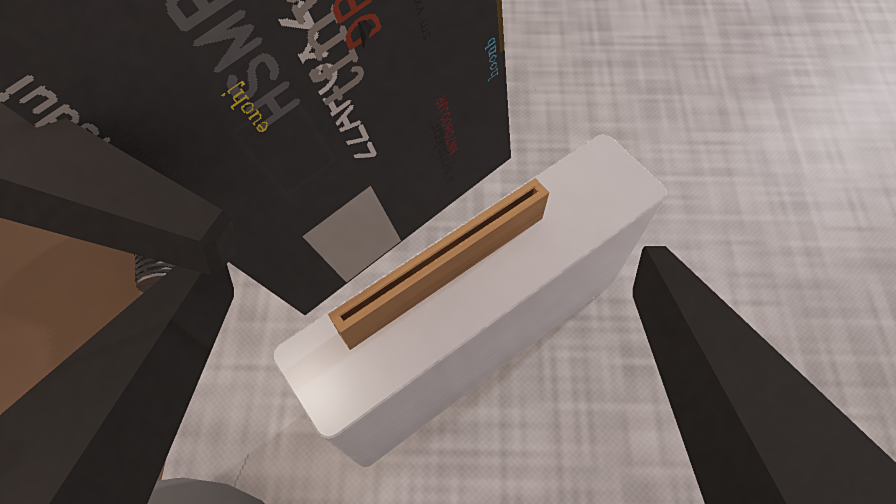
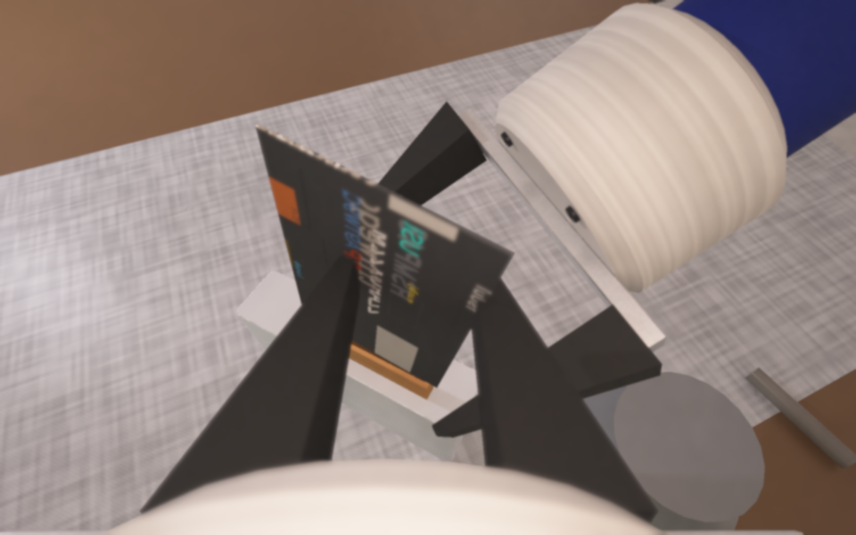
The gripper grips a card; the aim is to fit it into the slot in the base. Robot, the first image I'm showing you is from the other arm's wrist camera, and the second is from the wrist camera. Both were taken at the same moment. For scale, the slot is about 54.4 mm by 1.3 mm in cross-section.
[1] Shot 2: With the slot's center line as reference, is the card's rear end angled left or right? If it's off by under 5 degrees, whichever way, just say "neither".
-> right

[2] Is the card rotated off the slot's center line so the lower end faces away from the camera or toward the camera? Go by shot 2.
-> away

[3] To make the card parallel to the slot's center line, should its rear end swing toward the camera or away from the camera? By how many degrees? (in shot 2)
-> away, 6 degrees

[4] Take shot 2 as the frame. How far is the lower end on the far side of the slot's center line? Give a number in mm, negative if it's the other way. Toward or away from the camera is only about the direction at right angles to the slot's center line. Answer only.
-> -6.7

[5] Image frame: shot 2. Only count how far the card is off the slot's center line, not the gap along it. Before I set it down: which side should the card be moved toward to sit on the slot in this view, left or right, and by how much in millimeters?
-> Left, 2.3 millimeters

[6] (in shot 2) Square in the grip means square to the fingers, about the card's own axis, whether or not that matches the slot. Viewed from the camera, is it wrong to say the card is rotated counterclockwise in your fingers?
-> Yes
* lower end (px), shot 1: (409, 233)
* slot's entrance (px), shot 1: (444, 250)
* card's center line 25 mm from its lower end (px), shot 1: (380, 174)
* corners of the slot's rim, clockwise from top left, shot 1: (343, 313), (531, 189), (534, 193), (347, 317)
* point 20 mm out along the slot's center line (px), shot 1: (442, 203)
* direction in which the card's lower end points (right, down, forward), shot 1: [0.13, 0.35, 0.93]
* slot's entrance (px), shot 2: (362, 347)
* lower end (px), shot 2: (369, 348)
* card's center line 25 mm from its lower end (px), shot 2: (371, 320)
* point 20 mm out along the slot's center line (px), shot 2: (354, 322)
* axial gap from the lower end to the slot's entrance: 10.9 mm
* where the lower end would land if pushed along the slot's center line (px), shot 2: (372, 361)
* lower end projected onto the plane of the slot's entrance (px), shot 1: (413, 256)

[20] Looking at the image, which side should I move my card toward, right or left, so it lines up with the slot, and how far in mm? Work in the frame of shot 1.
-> Right, 7.0 mm
